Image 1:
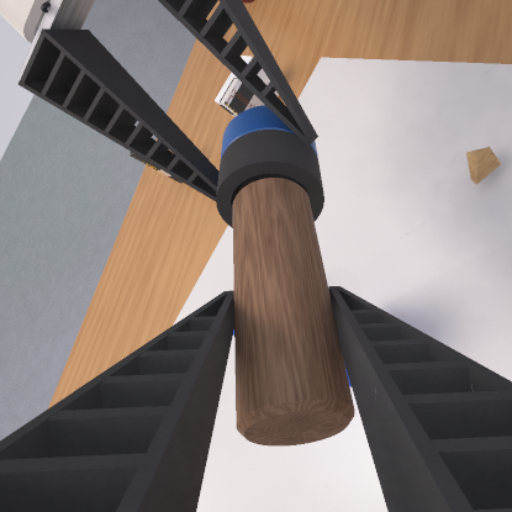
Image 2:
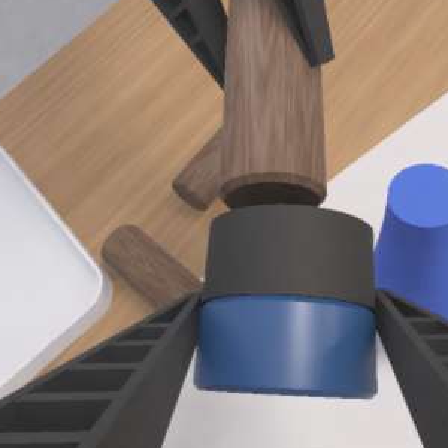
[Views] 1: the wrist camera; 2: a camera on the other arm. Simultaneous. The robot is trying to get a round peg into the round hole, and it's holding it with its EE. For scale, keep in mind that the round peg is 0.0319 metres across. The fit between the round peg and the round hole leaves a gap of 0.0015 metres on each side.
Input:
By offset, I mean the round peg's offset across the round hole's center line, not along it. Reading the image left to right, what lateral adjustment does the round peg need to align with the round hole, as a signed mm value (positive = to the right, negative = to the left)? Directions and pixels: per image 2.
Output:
+5.9 mm
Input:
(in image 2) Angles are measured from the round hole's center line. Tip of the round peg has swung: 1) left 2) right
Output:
2
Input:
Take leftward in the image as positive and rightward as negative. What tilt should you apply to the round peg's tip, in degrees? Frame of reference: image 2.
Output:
3°
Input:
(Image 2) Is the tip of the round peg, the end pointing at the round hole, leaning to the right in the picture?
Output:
Yes
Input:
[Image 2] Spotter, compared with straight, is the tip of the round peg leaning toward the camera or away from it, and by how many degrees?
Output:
Toward the camera, 2°
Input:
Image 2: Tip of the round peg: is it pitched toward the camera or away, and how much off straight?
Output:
Toward, 2°
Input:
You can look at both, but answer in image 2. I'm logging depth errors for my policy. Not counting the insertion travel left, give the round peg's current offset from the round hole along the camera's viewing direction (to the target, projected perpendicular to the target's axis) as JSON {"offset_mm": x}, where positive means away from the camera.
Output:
{"offset_mm": -4.5}
